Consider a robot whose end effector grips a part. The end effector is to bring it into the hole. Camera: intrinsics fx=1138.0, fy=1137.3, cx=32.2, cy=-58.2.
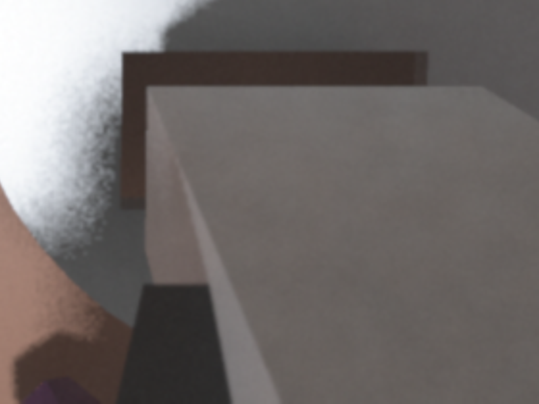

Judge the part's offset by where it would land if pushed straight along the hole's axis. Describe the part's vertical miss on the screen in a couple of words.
Too far up
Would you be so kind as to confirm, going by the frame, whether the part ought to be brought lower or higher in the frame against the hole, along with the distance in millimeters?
Lower, 0.6 mm
